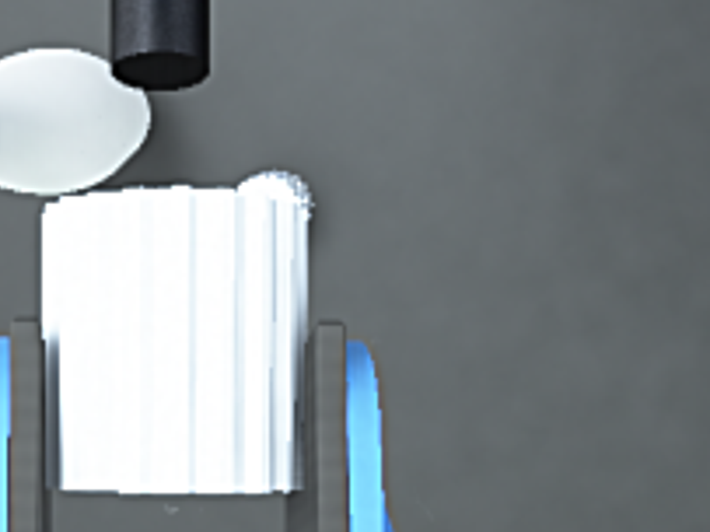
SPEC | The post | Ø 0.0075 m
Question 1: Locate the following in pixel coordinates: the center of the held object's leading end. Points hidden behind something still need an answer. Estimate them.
x=174, y=213
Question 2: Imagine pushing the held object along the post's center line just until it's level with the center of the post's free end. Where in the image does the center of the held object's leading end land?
x=174, y=76
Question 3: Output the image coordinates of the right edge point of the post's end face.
x=209, y=71
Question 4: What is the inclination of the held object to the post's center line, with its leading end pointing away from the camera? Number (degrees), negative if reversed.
-7
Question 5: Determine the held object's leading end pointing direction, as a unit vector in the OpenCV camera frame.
[0.01, -1.00, -0.04]
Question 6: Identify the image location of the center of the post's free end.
x=160, y=71
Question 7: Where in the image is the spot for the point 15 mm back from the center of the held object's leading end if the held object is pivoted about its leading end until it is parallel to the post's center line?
x=175, y=412
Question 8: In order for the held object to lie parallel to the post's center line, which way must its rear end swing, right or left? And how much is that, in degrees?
0°
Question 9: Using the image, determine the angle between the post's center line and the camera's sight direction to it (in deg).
67
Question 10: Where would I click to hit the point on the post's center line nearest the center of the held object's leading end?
x=160, y=210
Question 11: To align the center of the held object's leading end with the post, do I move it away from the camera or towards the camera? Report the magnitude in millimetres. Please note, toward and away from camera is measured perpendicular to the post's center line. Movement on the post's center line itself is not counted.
1 mm towards
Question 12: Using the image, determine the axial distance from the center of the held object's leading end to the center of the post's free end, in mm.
11
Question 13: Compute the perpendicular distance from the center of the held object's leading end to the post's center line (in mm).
1
